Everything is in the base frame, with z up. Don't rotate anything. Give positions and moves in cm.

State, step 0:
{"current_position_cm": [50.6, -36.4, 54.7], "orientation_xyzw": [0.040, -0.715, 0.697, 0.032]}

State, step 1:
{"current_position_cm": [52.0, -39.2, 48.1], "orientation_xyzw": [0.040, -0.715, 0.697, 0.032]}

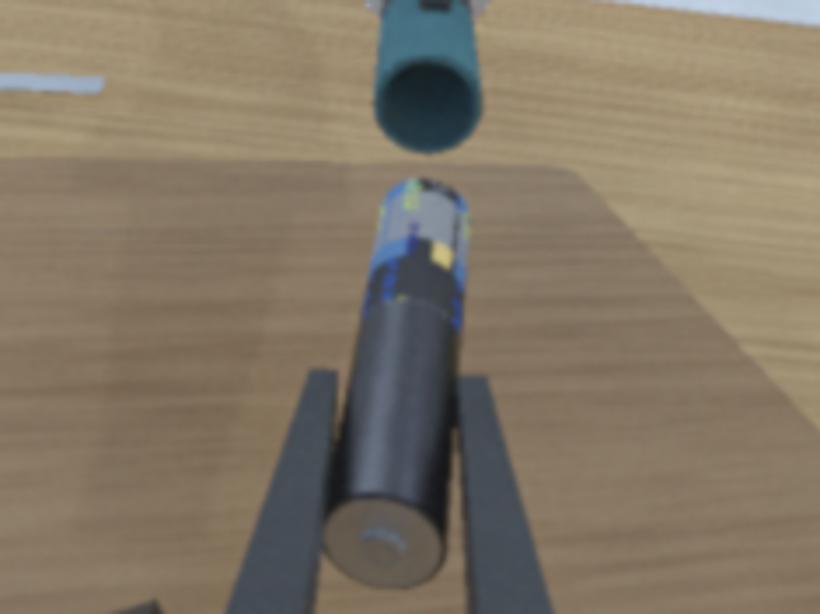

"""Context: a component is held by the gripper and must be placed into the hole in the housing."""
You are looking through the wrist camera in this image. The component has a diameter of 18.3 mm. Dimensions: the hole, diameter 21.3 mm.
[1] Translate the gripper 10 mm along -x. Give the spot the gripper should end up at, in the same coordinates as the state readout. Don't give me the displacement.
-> [51.0, -39.2, 48.1]
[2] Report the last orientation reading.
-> [0.040, -0.715, 0.697, 0.032]
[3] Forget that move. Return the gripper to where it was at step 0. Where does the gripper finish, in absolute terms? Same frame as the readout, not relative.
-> [50.6, -36.4, 54.7]
